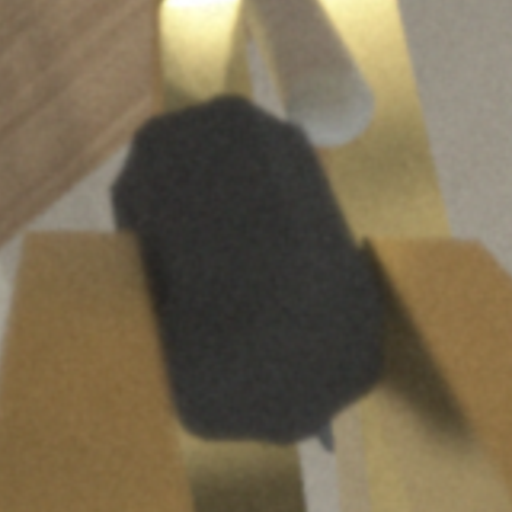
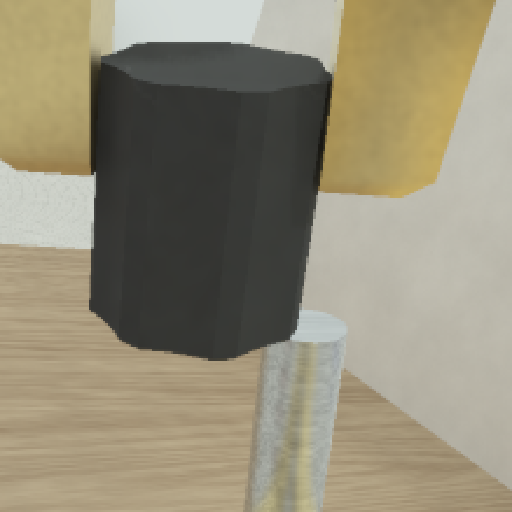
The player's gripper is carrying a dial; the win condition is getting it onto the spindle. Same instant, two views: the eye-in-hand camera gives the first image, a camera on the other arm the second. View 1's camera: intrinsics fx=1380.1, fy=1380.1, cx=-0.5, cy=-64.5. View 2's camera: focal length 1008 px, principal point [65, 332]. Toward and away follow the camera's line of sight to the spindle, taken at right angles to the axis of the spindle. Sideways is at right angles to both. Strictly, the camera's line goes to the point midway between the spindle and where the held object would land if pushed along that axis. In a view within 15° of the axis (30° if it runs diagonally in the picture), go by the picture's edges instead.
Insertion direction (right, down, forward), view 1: [-0.01, -0.37, 0.93]
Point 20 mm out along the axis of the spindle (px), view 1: [411, 277]
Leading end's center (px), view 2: [192, 313]
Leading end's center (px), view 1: [214, 183]
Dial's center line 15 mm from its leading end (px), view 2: [212, 104]
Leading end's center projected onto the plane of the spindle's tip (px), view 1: [209, 166]
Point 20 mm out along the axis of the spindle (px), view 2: [339, 52]
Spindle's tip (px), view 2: [305, 325]
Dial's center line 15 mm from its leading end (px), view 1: [257, 323]
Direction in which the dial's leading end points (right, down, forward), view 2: [-0.03, 0.89, 0.46]
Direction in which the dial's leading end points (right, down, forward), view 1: [-0.03, -0.40, 0.92]
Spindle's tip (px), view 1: [330, 107]

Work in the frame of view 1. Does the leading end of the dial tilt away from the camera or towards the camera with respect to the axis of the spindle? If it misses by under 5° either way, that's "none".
none

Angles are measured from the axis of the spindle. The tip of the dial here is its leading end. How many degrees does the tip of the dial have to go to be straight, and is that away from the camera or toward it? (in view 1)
2.2°, away from the camera
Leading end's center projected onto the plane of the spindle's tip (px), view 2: [190, 341]

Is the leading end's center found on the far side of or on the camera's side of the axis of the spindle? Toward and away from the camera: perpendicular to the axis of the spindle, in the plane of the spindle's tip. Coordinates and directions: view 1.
Far side
